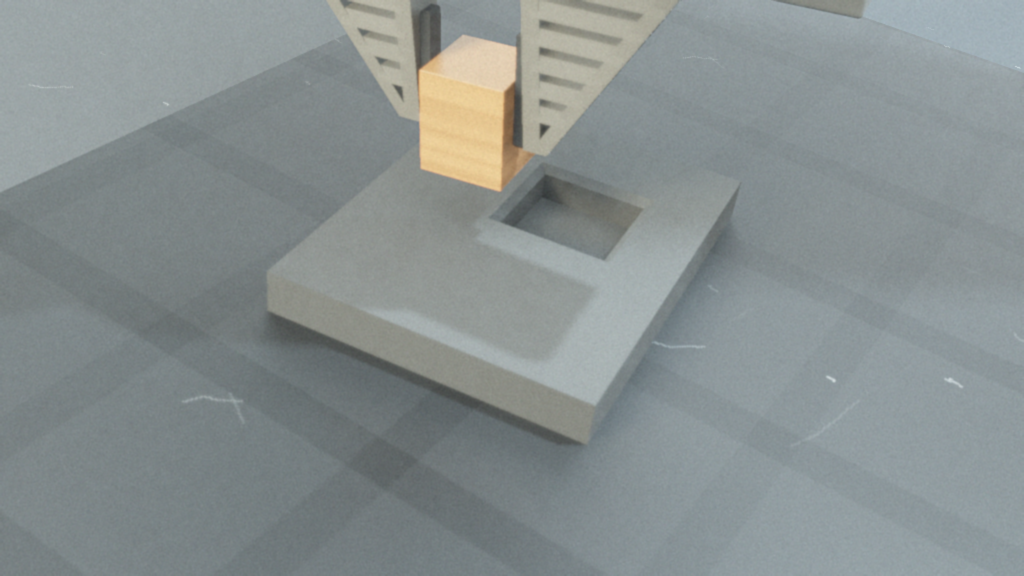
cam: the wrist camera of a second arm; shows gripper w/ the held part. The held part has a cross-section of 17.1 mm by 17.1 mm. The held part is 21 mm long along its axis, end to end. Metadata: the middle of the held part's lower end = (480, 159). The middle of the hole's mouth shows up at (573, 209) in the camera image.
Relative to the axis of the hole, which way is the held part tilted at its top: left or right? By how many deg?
5° left
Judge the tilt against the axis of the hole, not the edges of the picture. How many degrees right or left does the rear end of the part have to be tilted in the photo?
5° right.
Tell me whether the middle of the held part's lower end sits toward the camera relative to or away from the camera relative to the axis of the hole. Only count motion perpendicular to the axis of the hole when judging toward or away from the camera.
toward
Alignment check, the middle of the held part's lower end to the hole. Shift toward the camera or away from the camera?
away
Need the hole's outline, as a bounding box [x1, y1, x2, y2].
[499, 167, 645, 255]
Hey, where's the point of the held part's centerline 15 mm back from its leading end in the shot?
(481, 90)
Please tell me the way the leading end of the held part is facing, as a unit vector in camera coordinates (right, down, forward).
[-0.03, 0.80, 0.61]
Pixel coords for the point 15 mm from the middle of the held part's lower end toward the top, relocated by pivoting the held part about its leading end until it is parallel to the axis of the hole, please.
(488, 91)
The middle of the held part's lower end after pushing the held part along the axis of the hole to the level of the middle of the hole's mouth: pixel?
(474, 210)
